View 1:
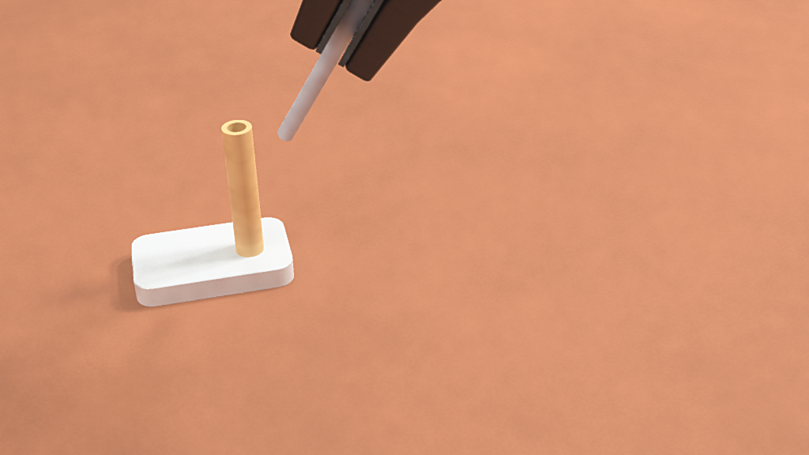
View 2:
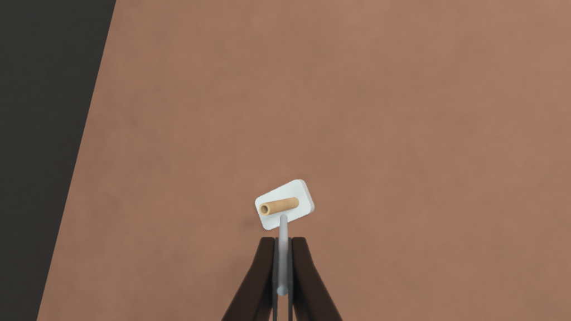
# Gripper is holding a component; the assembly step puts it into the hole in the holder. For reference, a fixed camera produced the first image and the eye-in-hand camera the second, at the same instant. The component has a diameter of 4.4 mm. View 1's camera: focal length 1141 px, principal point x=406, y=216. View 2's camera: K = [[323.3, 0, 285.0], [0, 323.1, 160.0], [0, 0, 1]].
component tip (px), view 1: x=285, y=134
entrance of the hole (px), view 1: x=236, y=127
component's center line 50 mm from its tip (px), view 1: x=358, y=7
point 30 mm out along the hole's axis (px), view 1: x=225, y=23
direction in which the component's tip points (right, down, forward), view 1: [-0.41, 0.53, 0.74]
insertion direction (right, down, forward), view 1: [0.01, 0.83, 0.56]
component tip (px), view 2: x=283, y=217
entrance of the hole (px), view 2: x=264, y=209
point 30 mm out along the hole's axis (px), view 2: x=234, y=216
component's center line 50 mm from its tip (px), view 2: x=283, y=262
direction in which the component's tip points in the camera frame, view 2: [0.00, -0.23, 0.97]
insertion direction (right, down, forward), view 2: [0.49, 0.01, 0.87]
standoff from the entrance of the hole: 1.3 mm
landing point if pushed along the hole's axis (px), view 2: x=284, y=217
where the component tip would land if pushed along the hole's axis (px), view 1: x=285, y=138
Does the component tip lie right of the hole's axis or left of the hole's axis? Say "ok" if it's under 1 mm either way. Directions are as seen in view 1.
right
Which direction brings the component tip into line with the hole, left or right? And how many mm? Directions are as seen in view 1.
left, 12.6 mm
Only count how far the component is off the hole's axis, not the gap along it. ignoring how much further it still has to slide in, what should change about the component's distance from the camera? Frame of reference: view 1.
make it farther
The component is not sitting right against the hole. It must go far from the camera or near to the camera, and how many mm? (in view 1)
Far from the camera, by 8.3 mm.
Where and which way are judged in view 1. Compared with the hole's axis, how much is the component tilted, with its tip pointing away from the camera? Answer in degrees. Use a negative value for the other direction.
24.0
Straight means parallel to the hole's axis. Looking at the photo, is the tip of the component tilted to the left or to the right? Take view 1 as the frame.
To the left.
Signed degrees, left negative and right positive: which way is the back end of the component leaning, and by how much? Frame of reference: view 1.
+21.7°
